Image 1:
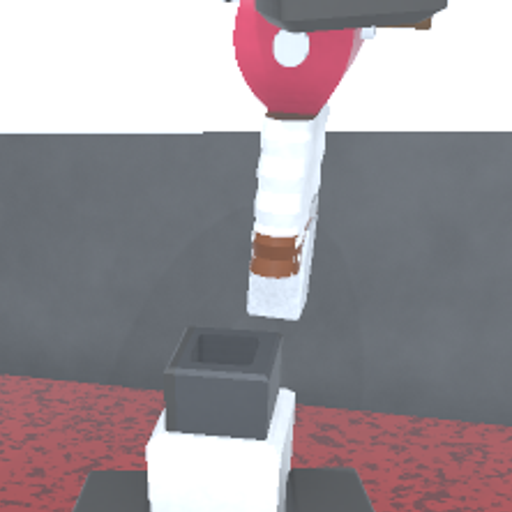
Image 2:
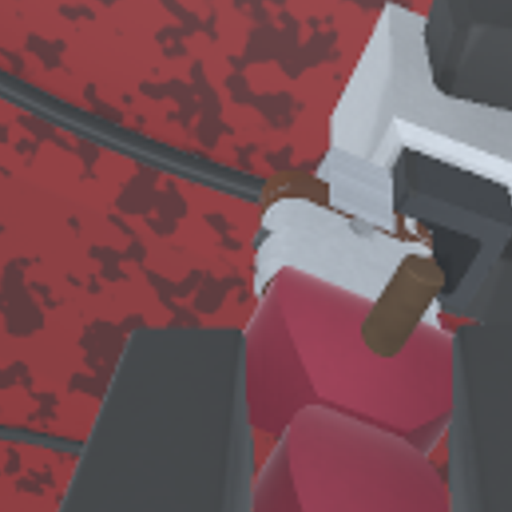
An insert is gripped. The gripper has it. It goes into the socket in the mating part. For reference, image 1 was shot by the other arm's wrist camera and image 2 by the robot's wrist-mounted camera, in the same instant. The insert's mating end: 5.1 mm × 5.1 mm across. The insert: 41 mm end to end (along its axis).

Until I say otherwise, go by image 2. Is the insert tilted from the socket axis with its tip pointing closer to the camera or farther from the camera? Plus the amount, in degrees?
Farther, 3°

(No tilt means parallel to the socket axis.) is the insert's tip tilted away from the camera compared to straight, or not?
yes

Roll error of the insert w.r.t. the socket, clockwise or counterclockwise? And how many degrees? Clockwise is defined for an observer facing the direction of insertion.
Clockwise, 3°

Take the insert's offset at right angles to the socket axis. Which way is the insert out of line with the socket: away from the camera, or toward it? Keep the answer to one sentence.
It is out of line toward the camera.

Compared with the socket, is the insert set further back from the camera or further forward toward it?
Further forward

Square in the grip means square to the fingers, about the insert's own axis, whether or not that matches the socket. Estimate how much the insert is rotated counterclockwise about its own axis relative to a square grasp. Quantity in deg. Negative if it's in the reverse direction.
-27
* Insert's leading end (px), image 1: [276, 307]
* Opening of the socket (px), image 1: [224, 349]
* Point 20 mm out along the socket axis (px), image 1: [227, 103]
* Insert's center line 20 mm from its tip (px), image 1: [301, 74]
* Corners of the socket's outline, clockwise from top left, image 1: [199, 333], [261, 337], [251, 366], [187, 361]
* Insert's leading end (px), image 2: [346, 184]
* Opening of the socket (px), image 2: [434, 257]
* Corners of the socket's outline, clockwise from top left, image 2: [417, 216], [485, 241], [450, 297], [384, 273]
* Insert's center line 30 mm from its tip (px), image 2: [349, 440]
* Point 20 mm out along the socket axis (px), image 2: [448, 430]
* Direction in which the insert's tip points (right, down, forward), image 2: [0.04, -0.65, 0.76]
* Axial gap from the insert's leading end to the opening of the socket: 0.3 mm
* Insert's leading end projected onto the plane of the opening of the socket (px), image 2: [346, 182]
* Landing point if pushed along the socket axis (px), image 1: [276, 310]
